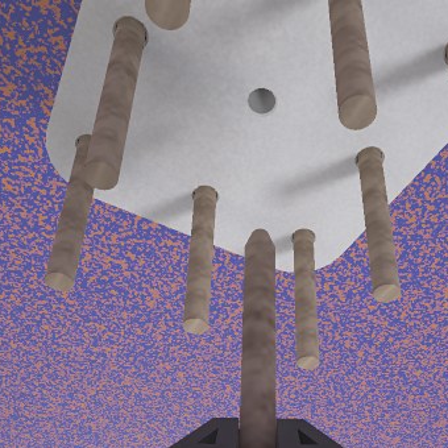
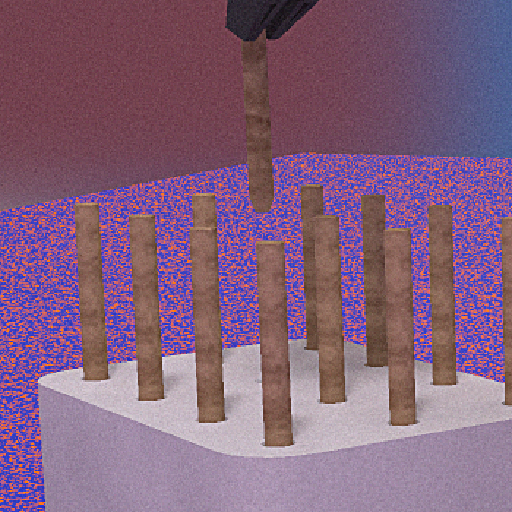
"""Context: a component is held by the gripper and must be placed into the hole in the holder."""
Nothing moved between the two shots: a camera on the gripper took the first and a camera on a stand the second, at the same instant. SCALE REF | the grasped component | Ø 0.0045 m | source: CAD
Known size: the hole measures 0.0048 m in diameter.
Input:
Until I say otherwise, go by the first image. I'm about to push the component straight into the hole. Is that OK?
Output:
Yes. It's lined up and straight, so guide it straight in.
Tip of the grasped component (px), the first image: (260, 235)
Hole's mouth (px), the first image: (261, 102)
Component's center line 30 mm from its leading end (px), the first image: (258, 413)
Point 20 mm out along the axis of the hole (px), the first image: (260, 180)
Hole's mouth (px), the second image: (269, 380)
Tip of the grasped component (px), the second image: (262, 211)
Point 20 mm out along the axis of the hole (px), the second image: (264, 275)
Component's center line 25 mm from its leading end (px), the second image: (255, 76)
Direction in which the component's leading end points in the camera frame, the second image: [0.01, 0.99, 0.17]
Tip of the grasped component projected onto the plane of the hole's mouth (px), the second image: (269, 380)
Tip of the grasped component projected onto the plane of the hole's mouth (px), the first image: (261, 102)
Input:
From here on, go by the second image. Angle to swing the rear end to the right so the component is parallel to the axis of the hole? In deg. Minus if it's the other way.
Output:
0.4
